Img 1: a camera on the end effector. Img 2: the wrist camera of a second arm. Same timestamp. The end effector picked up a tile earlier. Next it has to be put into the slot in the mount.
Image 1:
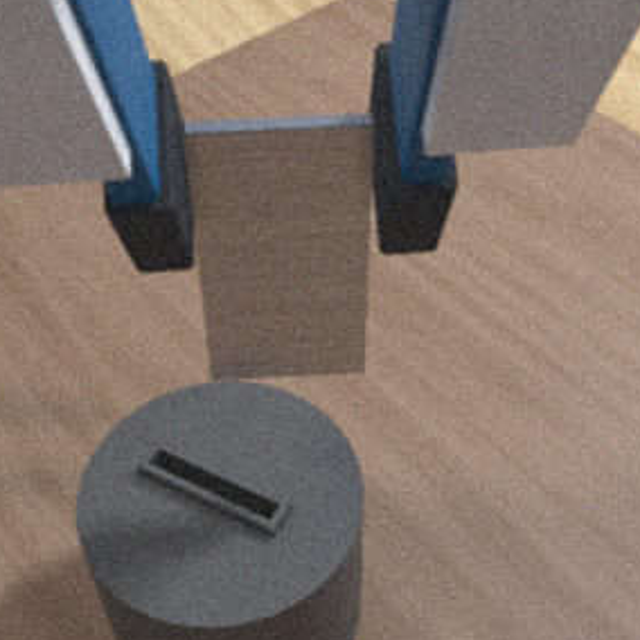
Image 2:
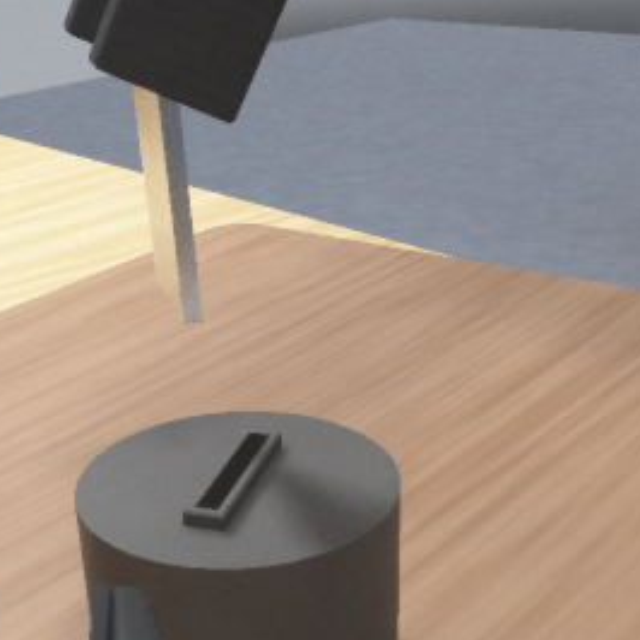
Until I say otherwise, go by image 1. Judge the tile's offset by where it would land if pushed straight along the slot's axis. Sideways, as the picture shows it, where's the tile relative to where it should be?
Too far right
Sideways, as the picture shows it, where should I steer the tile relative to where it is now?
Further left
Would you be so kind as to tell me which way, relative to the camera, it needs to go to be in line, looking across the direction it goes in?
Toward the camera
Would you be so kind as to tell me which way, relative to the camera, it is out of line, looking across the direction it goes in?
Away from the camera
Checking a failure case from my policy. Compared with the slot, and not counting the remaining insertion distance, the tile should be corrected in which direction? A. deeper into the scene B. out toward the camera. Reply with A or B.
B
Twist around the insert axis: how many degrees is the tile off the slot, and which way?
32°, counterclockwise
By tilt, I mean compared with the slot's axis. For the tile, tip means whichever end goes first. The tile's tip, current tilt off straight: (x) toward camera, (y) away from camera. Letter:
x
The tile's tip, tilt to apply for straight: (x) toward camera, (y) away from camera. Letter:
y
